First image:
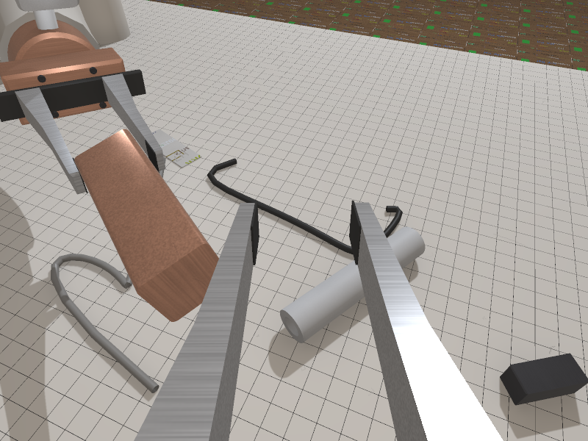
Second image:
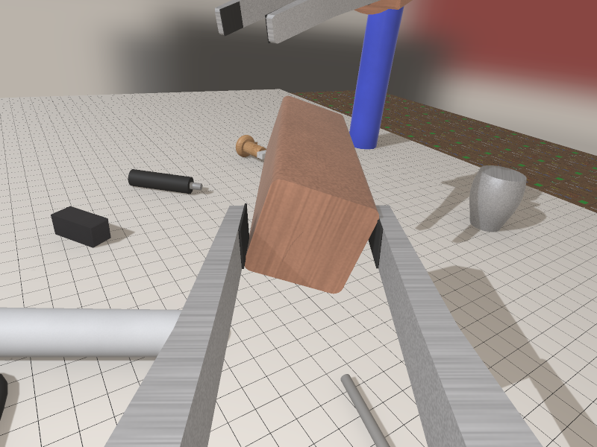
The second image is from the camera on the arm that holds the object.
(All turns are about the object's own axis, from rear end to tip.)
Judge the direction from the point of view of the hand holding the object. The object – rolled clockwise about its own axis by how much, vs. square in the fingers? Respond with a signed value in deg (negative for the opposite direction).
20

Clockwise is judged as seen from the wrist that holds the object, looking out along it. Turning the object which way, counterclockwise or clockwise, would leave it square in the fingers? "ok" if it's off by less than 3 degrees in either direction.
counterclockwise

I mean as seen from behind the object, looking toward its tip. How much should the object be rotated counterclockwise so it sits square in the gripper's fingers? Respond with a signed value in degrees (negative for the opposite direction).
20

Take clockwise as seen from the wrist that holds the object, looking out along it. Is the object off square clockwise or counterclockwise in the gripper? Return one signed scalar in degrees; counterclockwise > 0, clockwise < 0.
-20
